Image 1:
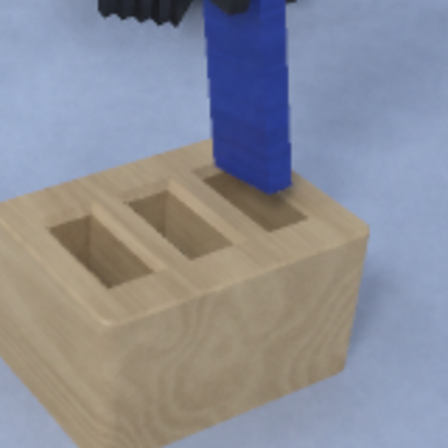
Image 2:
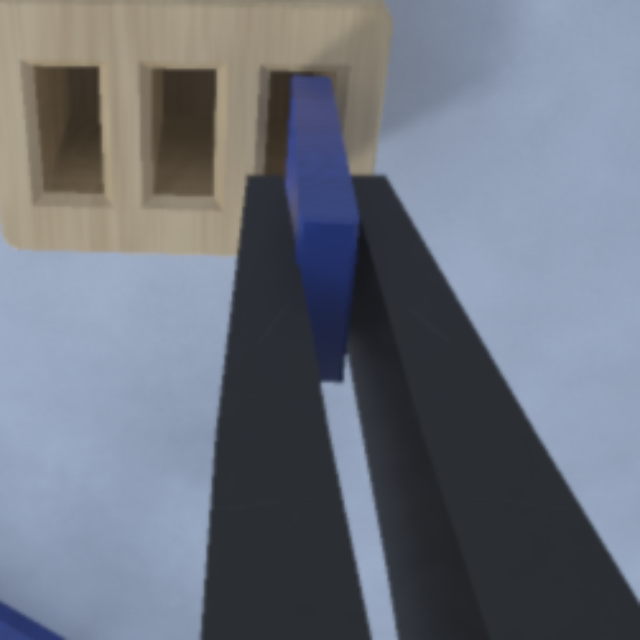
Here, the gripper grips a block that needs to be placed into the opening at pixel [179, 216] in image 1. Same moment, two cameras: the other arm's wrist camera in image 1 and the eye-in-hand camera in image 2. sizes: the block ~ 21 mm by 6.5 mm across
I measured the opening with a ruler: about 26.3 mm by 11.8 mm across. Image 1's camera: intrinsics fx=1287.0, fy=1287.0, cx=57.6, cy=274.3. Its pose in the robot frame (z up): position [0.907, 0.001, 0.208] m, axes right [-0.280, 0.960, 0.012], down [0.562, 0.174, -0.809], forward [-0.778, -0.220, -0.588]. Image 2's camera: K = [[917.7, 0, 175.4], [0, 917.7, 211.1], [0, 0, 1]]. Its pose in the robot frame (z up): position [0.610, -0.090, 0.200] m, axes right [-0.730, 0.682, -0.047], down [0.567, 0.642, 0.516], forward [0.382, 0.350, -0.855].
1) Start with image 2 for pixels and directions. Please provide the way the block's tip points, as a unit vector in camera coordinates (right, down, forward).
[0.11, -0.37, 0.92]
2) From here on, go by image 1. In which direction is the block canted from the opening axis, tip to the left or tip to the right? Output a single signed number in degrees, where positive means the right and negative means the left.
8.6
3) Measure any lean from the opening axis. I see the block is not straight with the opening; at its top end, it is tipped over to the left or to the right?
It is tipped to the left.
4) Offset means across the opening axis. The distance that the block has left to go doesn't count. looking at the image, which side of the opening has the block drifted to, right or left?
right
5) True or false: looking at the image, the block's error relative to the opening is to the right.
True
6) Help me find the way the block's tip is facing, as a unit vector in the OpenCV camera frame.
[0.12, 0.86, 0.49]
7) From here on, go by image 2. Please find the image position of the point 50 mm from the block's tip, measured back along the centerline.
[317, 245]
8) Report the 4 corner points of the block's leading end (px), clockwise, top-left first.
[295, 77], [326, 79], [318, 185], [288, 184]
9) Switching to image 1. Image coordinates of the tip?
[252, 177]
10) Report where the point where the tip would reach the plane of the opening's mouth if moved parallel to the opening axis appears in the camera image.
[251, 184]
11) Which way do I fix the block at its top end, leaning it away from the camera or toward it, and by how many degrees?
Toward the camera, 4.9°
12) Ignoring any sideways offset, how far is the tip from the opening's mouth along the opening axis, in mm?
1.9 mm
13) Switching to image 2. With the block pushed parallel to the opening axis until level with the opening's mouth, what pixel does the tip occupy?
[306, 128]
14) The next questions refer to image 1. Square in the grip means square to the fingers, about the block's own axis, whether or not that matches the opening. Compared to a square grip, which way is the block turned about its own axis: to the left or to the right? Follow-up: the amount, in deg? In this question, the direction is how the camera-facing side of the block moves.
Left, 0.9°
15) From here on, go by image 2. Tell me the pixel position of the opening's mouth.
[183, 139]
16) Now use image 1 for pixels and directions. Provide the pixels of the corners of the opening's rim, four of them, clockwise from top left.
[126, 196], [168, 182], [236, 237], [192, 252]
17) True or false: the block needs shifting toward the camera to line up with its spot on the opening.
True
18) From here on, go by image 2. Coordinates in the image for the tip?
[307, 132]
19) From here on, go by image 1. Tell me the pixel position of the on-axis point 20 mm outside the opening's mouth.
[186, 139]
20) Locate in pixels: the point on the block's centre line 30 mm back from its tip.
[245, 56]
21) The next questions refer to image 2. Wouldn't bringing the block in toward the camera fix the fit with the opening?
No
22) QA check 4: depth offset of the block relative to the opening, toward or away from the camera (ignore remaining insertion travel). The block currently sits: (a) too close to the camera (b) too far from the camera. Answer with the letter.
a
